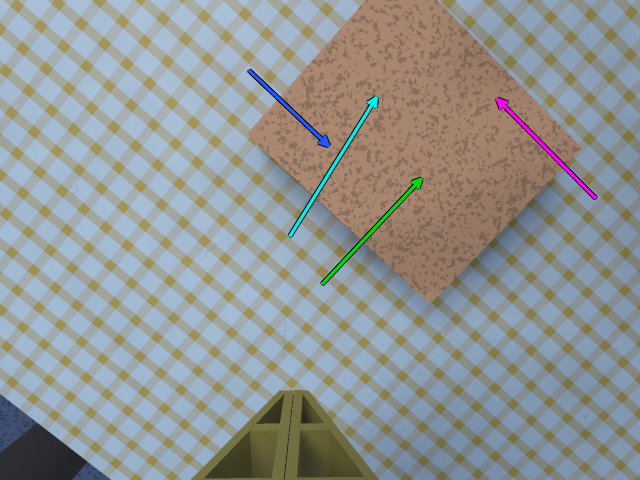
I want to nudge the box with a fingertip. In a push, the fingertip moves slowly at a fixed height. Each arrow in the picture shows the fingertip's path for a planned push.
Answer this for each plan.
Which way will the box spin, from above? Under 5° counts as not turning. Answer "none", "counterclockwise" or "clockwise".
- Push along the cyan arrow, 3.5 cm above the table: clockwise
